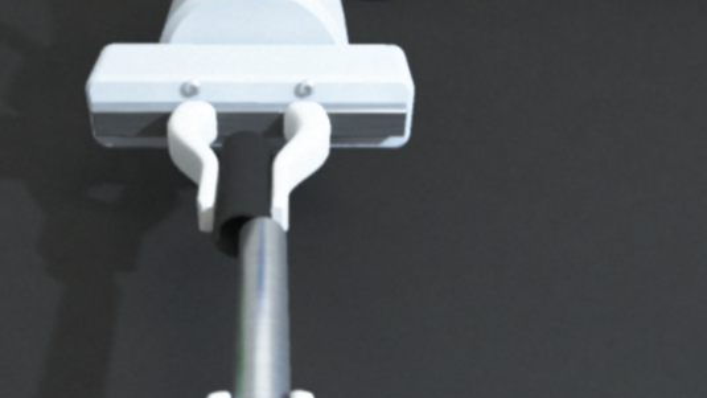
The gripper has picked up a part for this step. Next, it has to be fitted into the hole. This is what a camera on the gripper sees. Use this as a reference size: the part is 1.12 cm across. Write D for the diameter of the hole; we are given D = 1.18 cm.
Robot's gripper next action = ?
Shift the part 5 mm to the left. Then push it straight in.
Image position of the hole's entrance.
(242, 236)
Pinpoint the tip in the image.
(263, 236)
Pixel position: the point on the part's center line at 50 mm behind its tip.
(260, 390)
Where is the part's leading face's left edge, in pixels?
(239, 235)
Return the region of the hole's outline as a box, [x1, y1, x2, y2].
[217, 215, 266, 255]
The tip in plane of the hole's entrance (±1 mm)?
yes
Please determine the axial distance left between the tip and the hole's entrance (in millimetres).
0 mm
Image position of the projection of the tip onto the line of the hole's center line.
(242, 236)
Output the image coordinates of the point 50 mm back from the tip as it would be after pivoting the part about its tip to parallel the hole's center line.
(260, 390)
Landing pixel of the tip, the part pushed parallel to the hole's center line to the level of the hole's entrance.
(263, 236)
